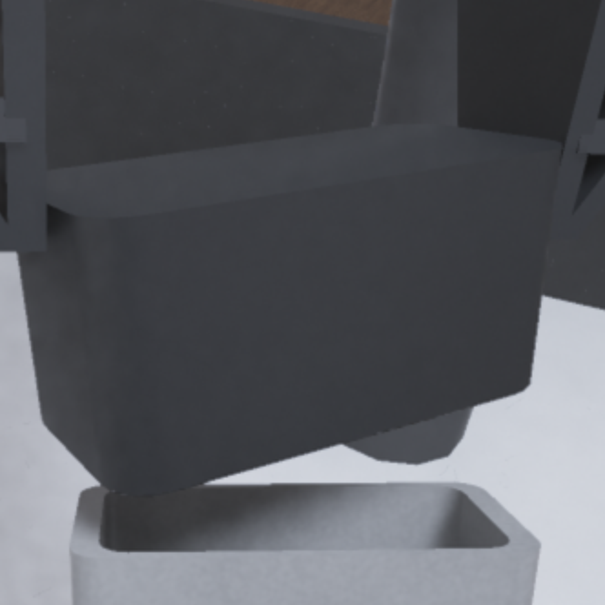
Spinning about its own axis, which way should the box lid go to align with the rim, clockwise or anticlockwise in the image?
It should go clockwise.

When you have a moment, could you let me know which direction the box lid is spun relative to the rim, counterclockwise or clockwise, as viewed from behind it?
Counterclockwise

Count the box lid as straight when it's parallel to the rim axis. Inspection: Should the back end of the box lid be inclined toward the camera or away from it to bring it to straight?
The back end should be inclined 9° away from the camera.

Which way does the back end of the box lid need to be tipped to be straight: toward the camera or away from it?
The back end needs to be tipped away from the camera.

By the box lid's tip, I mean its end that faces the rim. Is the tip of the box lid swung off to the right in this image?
Yes.

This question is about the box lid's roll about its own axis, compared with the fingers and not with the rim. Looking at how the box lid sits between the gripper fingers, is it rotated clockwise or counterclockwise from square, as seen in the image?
Counterclockwise

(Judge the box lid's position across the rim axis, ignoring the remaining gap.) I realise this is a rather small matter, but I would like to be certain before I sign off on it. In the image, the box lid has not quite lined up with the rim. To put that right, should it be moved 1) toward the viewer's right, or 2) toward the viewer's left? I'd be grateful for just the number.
1

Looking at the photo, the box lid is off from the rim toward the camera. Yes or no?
No
